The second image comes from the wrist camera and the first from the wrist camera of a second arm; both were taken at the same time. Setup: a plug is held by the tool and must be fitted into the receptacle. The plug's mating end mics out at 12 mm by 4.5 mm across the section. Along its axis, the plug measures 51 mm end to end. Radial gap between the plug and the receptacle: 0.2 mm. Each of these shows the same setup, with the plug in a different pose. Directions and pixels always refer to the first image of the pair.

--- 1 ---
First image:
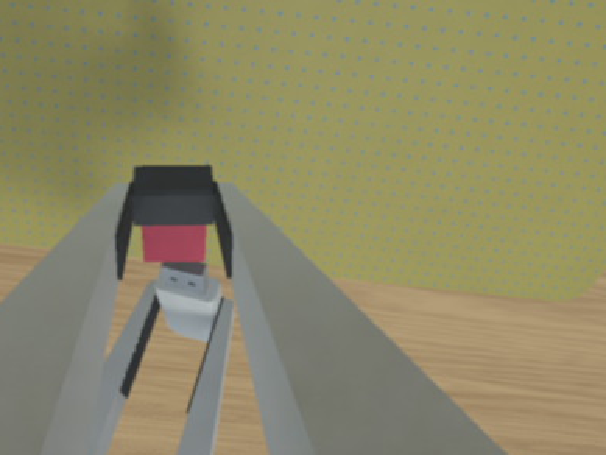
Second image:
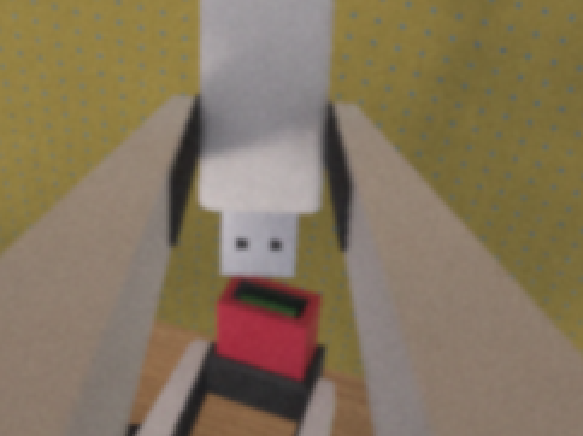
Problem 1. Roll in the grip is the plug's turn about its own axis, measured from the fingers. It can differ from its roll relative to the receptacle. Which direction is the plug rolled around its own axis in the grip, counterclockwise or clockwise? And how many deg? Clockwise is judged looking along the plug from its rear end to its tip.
0 degrees

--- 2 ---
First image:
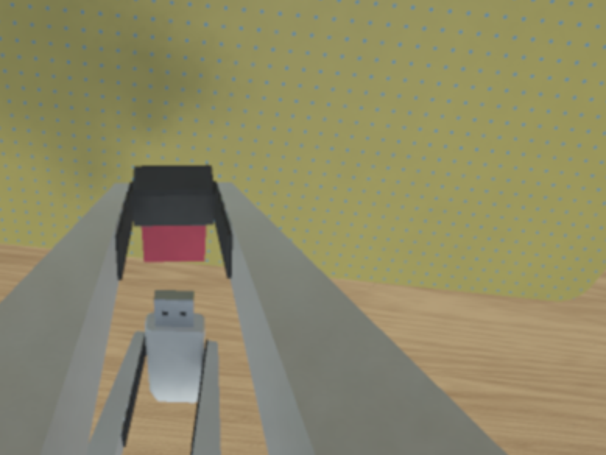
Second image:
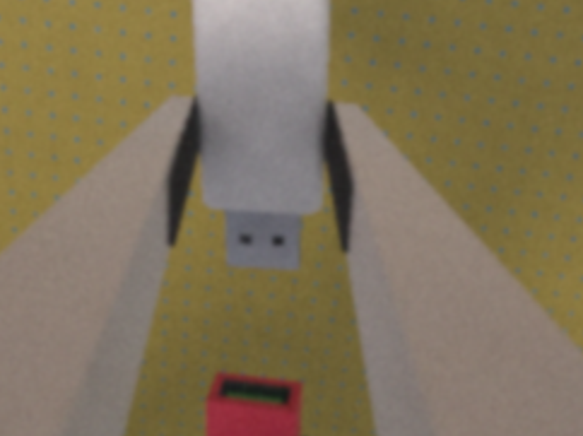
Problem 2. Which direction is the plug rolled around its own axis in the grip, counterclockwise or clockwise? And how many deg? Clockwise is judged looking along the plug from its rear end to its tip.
Clockwise, 6 degrees

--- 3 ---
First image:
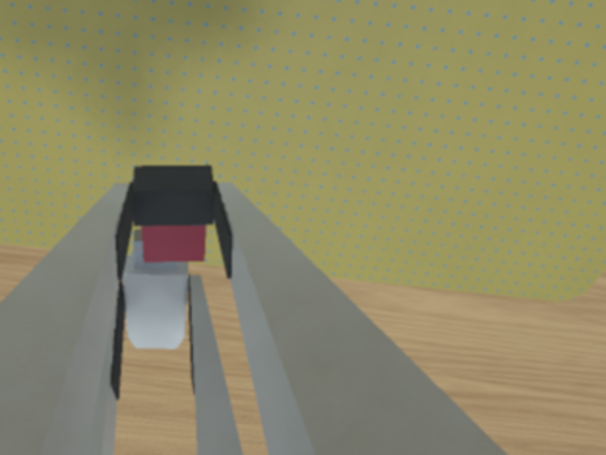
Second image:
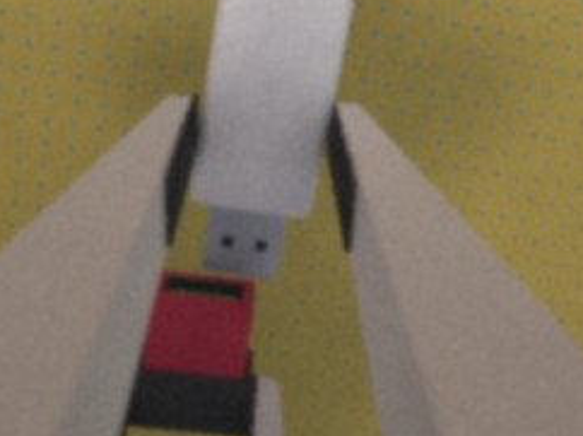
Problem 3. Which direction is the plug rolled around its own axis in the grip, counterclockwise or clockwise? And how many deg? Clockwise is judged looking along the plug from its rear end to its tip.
Counterclockwise, 1 degree

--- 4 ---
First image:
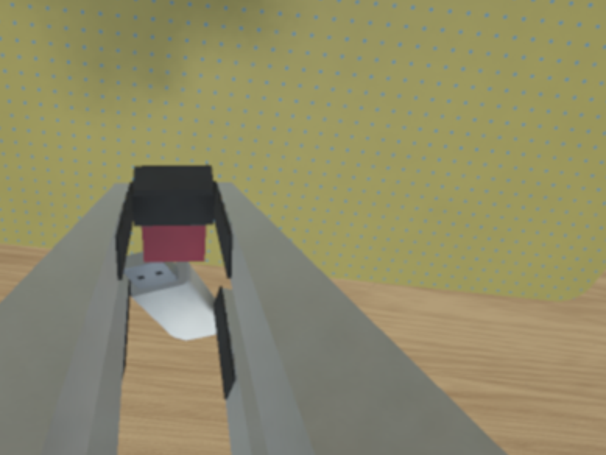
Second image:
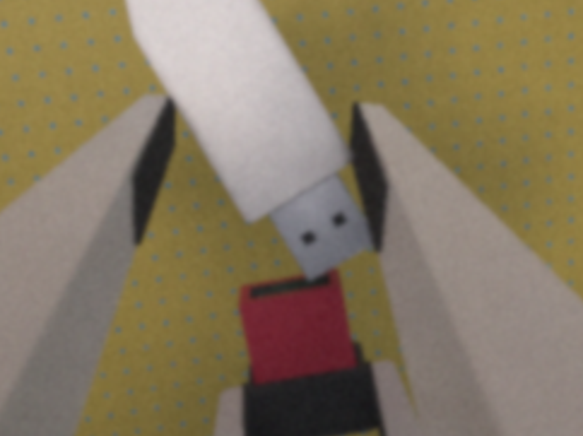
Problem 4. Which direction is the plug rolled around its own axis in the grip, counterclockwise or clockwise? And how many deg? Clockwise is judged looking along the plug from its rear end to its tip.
Clockwise, 7 degrees
